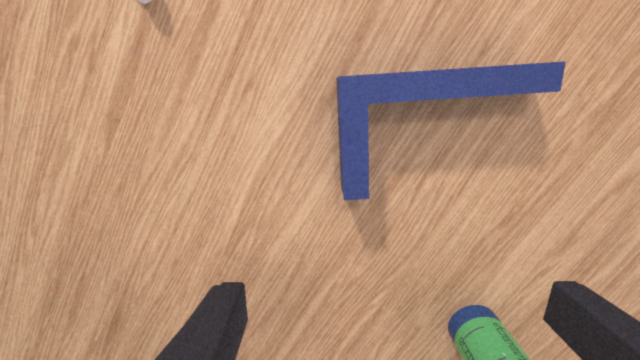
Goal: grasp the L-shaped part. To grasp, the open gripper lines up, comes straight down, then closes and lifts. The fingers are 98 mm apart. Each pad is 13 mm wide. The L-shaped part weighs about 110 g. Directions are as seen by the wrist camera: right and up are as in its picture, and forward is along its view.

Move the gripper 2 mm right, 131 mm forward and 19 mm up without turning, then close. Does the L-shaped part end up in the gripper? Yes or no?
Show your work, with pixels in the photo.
Open fingertips: (292, 206) and (418, 206)
Their height above the table: 13 mm
Way in: clear.
Between the pads: nothing. They close 6 mm to the side of it.
Answer: No

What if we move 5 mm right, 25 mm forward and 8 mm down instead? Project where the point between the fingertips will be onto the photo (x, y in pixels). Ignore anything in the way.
(393, 295)
